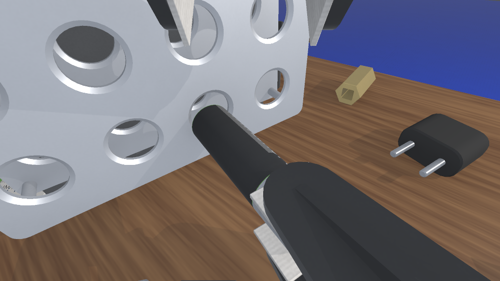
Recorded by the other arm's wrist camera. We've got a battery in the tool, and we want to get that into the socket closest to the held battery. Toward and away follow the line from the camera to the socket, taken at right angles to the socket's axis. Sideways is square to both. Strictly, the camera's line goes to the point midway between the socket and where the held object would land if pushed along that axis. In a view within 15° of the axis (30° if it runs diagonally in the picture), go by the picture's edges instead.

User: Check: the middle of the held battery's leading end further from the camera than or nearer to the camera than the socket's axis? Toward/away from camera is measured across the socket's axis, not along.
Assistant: further
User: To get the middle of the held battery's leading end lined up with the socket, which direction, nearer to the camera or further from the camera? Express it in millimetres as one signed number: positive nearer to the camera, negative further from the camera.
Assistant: 1.7
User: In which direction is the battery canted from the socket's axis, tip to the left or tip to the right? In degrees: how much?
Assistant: left, 2 deg
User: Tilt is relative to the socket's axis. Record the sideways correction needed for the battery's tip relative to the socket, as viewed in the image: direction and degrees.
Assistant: Right, 2°
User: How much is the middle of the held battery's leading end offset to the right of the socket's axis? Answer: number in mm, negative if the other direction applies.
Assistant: -3.6
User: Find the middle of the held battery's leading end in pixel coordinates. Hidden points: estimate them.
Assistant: [210, 122]
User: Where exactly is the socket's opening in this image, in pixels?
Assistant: [212, 112]
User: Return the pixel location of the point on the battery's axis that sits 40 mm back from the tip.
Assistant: [261, 176]
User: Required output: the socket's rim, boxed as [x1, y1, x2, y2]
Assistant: [192, 93, 230, 130]
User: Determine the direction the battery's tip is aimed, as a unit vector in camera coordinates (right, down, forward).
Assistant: [-0.56, -0.52, 0.65]
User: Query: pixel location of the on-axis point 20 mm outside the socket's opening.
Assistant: [233, 135]
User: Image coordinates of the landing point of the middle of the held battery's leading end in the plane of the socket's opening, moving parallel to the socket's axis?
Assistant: [208, 120]
